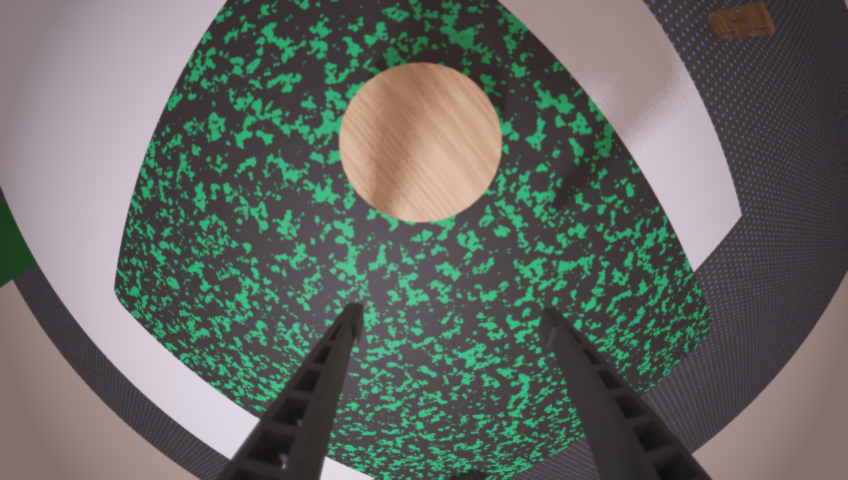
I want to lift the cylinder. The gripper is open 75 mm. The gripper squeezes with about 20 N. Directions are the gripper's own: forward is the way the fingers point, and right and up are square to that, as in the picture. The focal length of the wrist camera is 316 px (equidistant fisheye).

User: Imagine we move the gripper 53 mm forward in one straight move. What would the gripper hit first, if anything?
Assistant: Nothing

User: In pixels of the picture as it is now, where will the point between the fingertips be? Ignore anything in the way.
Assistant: (447, 262)

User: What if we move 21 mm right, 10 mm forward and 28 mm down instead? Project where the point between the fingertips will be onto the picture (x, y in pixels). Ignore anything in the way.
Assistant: (491, 351)

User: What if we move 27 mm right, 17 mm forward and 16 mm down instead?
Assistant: (502, 323)

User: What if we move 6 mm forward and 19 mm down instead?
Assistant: (450, 343)

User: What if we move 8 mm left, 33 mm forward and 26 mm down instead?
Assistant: (430, 320)

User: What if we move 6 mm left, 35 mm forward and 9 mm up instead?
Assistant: (438, 260)

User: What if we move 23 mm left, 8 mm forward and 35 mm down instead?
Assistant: (400, 362)

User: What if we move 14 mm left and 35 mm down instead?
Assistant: (417, 375)
